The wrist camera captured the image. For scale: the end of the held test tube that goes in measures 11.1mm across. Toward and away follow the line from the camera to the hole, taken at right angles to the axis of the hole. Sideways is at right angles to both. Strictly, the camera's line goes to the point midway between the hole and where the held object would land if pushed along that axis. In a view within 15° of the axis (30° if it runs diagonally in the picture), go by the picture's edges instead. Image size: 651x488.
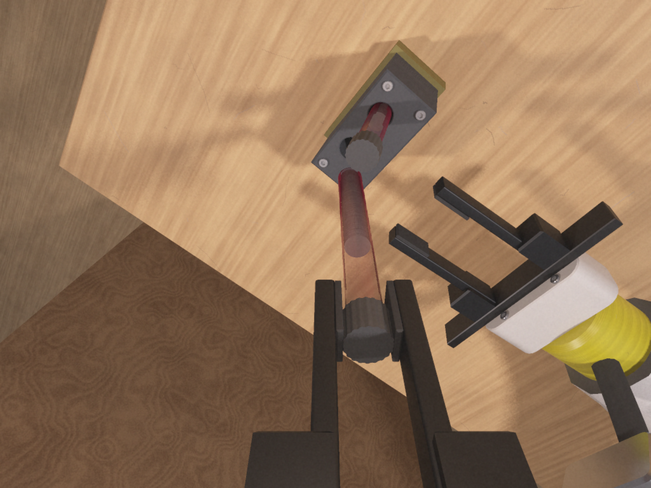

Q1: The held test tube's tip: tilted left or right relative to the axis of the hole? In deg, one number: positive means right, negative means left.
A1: -12.2
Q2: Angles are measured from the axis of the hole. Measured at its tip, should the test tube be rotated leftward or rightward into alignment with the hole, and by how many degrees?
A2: Rightward, 12.2°
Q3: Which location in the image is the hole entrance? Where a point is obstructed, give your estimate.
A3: [350, 149]
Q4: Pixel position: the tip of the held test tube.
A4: [349, 177]
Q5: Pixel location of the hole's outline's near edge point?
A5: [355, 138]
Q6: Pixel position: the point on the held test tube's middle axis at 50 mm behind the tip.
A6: [355, 233]
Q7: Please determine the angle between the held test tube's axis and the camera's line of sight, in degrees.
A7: 24.4°
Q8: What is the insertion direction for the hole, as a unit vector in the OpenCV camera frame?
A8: [0.22, -0.52, 0.83]
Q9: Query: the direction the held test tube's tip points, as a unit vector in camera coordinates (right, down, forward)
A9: [0.00, -0.54, 0.84]
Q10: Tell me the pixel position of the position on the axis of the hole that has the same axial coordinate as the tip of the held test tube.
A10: [337, 175]
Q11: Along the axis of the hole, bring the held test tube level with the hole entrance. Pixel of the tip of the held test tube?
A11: [362, 150]
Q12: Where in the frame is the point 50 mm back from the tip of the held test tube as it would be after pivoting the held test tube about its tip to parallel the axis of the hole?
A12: [326, 229]
